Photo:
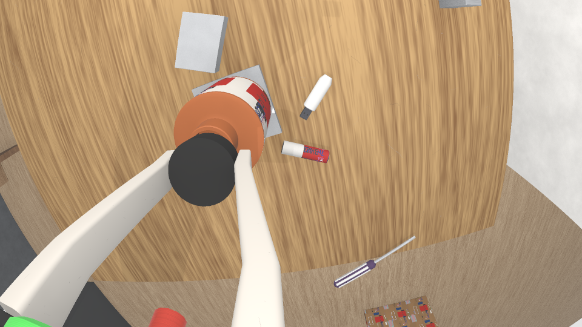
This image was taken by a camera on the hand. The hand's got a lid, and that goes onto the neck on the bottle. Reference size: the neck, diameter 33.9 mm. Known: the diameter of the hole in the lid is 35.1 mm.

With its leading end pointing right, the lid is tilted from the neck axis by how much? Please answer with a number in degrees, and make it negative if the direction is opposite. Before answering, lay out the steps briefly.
Leading end at (209, 163)
20 mm back along its center line: (201, 172)
If it were straight, that would be at (199, 179)
The difference has a component of 2.8 px right
At about 1.71 px/mm, that's 2.8 / 1.71 = 1.6 mm
Its tail end leans asin(1.6 / 20) = 5° that way, so its leading end points left
Final answer: -5
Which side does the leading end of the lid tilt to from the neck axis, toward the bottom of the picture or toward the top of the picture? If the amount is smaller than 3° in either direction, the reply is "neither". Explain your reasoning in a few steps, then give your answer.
Leading end at (209, 163)
20 mm back along its center line: (201, 172)
If it were straight, that would be at (199, 179)
The difference has a component of 6.7 px toward the top of the picture
At about 1.64 px/mm, that's 6.7 / 1.64 = 4.1 mm
Its tail end leans asin(4.1 / 20) = 12° that way, so its leading end points toward the bottom of the picture
Final answer: Down
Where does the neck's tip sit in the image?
(209, 149)
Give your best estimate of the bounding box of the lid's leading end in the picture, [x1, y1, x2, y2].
[179, 132, 239, 193]
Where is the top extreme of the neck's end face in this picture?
(207, 126)
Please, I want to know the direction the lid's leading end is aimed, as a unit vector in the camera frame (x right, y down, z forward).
[-0.08, -0.23, 0.97]
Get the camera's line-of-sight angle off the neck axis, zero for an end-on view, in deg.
28°
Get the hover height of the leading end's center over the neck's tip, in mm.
23.0 mm
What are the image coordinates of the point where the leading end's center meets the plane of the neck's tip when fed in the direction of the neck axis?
(217, 149)
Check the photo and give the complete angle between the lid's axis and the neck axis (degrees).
13°
